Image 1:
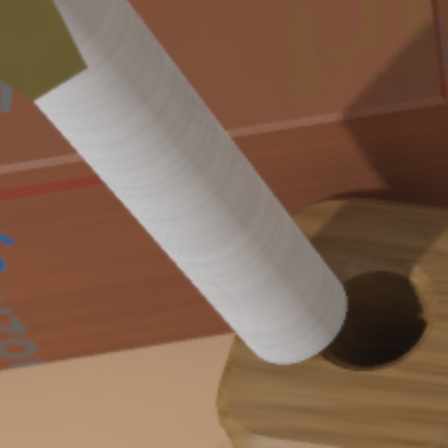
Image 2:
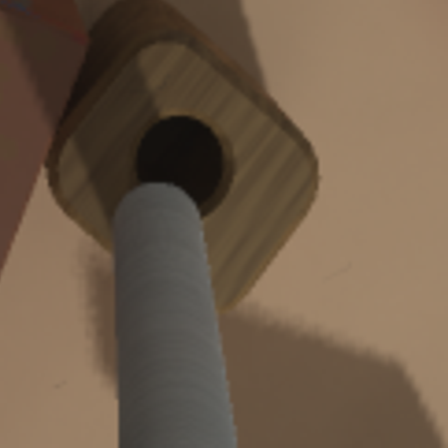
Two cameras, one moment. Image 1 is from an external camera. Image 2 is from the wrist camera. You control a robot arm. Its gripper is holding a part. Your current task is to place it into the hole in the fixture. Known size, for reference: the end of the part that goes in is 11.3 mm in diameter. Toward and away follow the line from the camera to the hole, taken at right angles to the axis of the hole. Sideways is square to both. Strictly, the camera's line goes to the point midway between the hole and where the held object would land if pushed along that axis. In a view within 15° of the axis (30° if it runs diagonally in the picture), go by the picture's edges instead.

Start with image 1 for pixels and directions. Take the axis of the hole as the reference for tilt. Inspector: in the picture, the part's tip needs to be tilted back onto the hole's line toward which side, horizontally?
Left
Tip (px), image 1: (295, 315)
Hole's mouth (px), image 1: (371, 312)
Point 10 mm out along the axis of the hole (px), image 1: (354, 262)
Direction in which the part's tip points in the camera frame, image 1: [0.23, 0.56, 0.80]
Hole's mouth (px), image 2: (181, 165)
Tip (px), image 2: (156, 227)
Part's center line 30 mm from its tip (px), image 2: (170, 373)
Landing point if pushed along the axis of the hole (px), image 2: (155, 224)
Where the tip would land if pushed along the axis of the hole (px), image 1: (298, 320)
